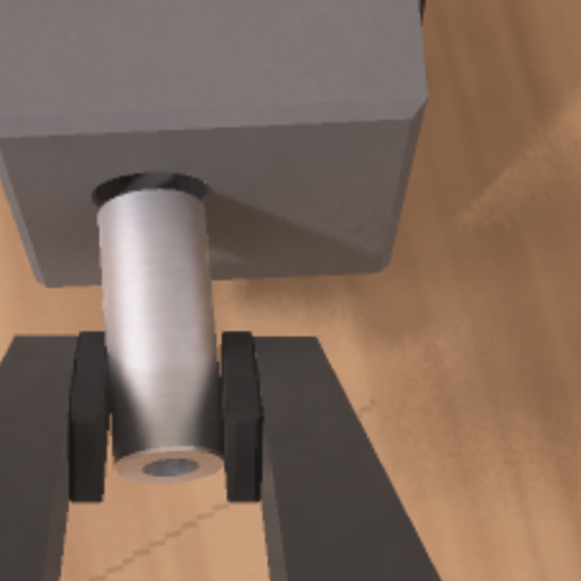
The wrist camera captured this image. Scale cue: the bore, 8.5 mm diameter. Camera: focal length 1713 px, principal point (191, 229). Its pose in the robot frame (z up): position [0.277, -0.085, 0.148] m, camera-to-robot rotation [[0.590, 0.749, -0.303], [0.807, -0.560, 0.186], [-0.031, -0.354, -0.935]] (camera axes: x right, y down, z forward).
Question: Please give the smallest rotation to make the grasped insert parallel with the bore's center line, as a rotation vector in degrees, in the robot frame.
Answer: [2, 4, -2]
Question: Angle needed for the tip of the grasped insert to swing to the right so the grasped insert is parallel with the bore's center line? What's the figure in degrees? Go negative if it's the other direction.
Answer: 2
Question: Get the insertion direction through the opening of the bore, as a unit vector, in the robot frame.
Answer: [-0.83, 0.56, 0.00]
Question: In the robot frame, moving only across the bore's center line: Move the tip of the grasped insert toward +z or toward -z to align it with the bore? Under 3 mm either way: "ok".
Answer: ok
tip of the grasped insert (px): (151, 213)
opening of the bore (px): (152, 195)
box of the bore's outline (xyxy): [96, 174, 208, 216]
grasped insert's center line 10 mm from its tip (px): (160, 336)
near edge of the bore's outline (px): (151, 174)
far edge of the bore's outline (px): (153, 216)
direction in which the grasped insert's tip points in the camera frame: [-0.08, -0.90, 0.43]
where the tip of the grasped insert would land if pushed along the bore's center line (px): (151, 195)
